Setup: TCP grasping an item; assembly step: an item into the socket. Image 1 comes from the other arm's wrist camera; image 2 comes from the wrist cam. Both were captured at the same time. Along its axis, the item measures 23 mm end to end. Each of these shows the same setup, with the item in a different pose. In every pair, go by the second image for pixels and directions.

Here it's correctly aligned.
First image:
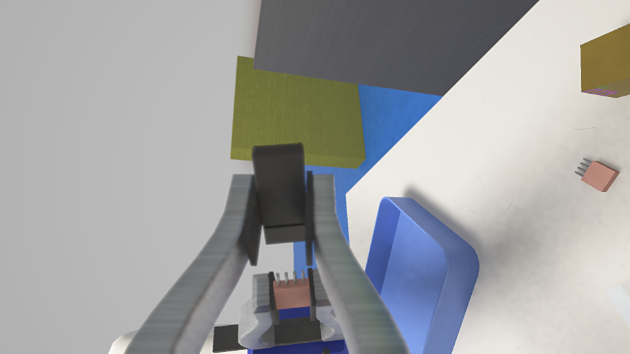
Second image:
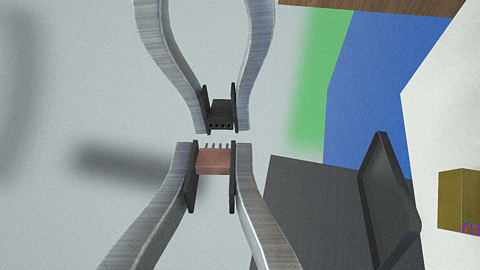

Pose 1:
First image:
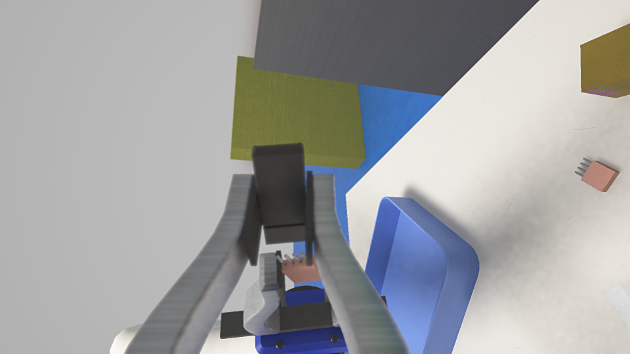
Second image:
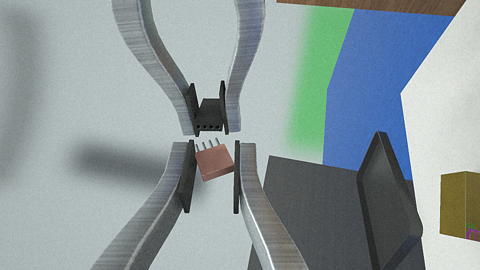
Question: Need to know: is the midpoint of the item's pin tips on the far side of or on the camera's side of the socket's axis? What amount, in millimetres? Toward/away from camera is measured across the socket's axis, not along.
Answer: far side, 2 mm

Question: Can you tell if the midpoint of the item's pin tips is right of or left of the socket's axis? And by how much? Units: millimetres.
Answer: right, 1 mm

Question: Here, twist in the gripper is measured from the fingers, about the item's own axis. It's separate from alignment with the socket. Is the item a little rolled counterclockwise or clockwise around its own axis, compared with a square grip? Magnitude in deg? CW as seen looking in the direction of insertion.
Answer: counterclockwise, 7°

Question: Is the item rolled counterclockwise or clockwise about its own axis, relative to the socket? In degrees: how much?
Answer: counterclockwise, 9°

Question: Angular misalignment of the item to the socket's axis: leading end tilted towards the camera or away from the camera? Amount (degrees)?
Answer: towards, 4°
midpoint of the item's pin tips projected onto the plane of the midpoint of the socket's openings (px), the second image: [208, 130]
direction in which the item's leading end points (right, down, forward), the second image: [-0.35, -0.58, 0.74]

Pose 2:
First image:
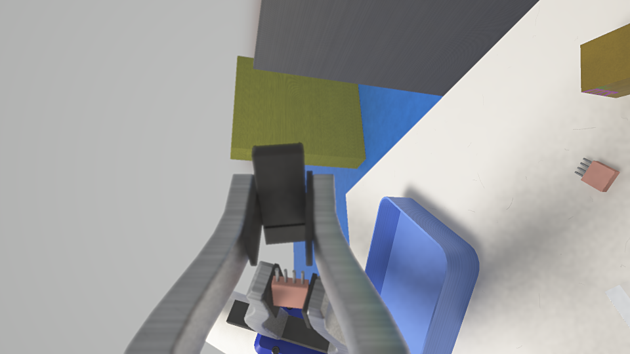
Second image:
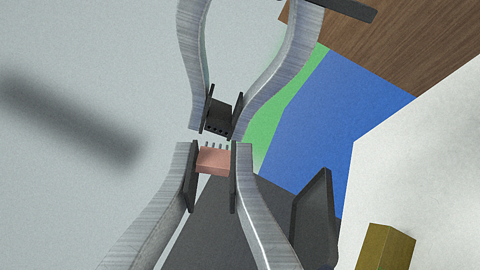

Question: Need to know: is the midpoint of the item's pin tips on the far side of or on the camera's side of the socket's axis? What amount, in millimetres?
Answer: camera's side, 2 mm

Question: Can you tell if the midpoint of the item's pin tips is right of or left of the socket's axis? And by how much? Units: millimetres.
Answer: 0 mm

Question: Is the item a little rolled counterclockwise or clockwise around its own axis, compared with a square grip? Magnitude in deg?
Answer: clockwise, 10°

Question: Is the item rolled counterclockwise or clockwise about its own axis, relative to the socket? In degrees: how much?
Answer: counterclockwise, 13°

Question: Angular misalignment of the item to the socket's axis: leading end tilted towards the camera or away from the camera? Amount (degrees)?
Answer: away, 1°
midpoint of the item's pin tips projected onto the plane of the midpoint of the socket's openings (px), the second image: [218, 128]
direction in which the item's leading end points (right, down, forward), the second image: [0.00, -0.47, 0.89]

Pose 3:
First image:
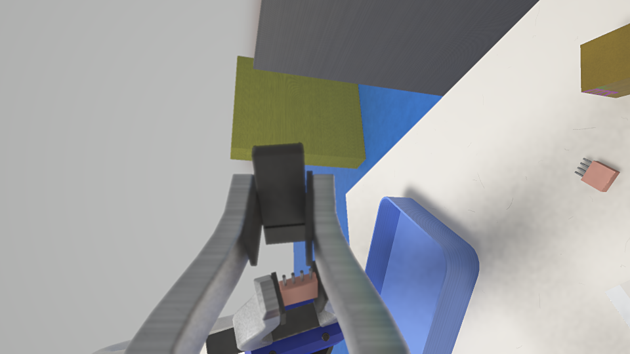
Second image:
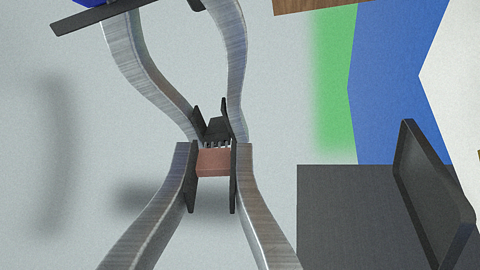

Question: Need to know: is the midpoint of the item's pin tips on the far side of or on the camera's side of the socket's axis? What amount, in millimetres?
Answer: camera's side, 7 mm

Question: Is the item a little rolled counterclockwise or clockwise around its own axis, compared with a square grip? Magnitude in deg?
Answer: counterclockwise, 3°

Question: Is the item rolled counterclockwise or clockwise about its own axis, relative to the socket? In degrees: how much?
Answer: clockwise, 9°

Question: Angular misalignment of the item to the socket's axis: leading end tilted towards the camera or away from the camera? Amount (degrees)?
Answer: towards, 9°
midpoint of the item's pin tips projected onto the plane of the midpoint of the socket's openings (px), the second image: [218, 132]
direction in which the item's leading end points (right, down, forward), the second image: [-0.02, -0.55, 0.83]

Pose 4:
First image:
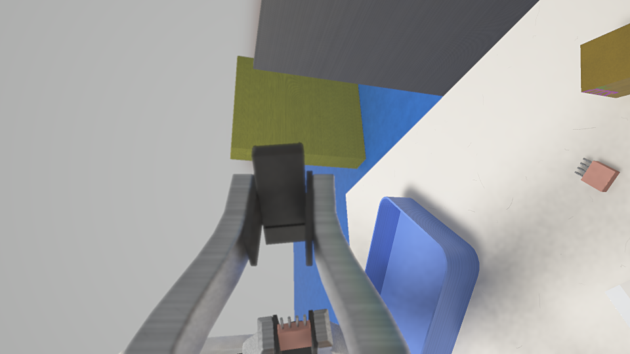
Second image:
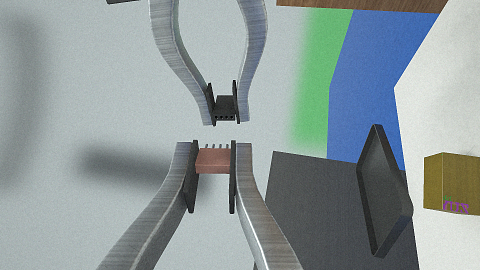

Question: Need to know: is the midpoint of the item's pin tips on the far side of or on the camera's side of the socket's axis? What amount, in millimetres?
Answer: camera's side, 5 mm

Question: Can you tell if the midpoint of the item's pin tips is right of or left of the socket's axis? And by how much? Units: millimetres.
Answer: left, 2 mm

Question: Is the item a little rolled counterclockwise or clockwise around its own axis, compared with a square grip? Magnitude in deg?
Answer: 0°

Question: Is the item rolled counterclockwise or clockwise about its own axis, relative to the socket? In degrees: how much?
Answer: clockwise, 2°

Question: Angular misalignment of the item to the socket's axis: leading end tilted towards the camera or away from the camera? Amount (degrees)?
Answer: away, 3°
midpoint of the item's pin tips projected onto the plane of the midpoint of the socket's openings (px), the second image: [222, 110]
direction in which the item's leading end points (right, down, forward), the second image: [0.00, -0.42, 0.91]

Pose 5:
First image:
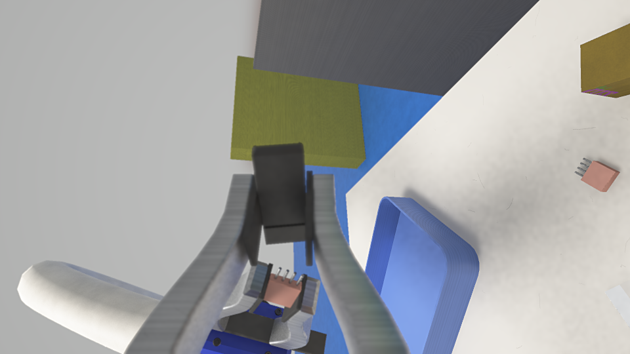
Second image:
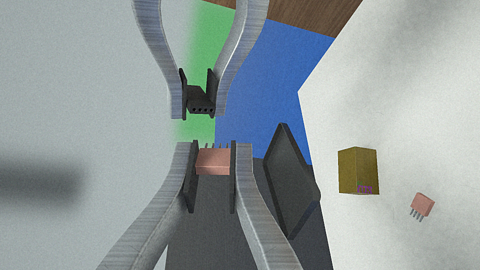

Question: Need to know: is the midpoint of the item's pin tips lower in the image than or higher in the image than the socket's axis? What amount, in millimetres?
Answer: lower, 6 mm

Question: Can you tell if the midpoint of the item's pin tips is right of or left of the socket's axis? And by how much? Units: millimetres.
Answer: left, 1 mm

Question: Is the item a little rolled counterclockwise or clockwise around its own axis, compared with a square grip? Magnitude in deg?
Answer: 0°

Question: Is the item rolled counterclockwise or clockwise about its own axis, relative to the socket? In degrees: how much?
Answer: counterclockwise, 11°
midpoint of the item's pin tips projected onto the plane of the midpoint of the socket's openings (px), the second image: [202, 119]
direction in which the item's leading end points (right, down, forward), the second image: [0.00, -0.47, 0.89]
